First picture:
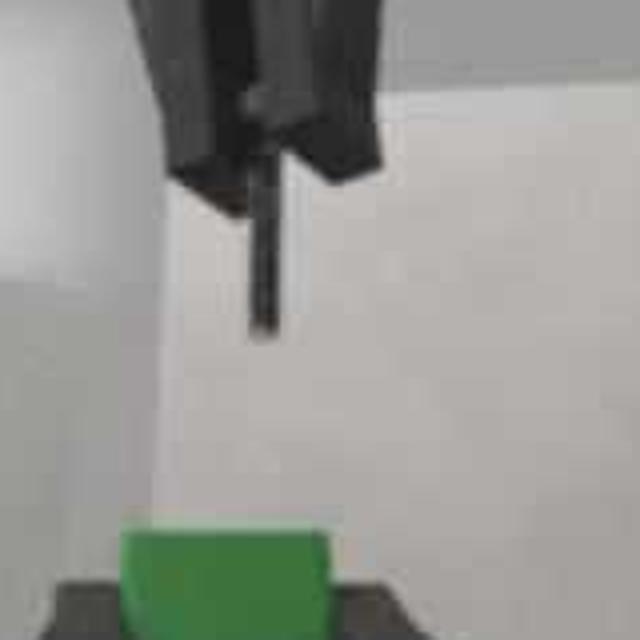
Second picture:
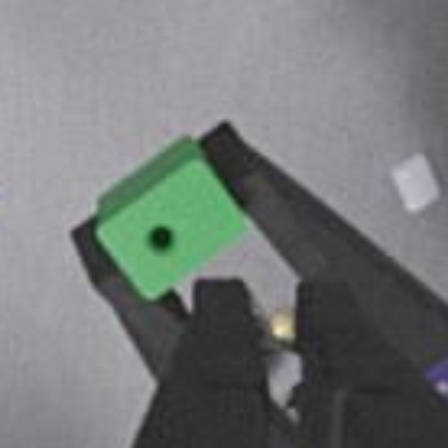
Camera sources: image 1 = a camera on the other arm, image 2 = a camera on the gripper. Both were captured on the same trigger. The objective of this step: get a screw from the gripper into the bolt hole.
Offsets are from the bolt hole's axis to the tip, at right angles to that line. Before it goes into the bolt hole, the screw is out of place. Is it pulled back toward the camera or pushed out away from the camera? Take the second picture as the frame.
Pushed out
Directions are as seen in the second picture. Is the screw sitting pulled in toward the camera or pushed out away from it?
Pushed out away from the camera, 4 mm.
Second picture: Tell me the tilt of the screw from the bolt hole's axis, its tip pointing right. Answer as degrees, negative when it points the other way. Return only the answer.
-4
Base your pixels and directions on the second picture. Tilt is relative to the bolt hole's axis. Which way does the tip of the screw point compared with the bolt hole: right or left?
Left
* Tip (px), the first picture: [263, 337]
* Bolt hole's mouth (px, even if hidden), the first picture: [197, 546]
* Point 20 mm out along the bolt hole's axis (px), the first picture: [194, 411]
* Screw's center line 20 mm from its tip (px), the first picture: [266, 210]
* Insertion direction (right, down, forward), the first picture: [0.00, 0.94, -0.35]
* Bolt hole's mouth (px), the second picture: [161, 239]
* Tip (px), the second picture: [233, 287]
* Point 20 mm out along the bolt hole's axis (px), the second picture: [167, 270]
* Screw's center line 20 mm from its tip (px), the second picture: [254, 326]
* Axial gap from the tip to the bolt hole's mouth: 29 mm
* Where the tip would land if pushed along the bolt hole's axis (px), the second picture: [217, 241]
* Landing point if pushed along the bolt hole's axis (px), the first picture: [272, 534]
